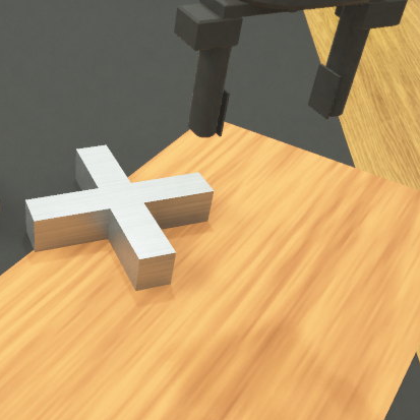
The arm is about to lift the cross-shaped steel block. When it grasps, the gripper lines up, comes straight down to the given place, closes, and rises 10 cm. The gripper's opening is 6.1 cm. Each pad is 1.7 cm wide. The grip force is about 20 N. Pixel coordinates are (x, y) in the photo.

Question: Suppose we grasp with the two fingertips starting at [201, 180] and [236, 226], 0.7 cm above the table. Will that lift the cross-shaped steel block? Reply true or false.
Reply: false
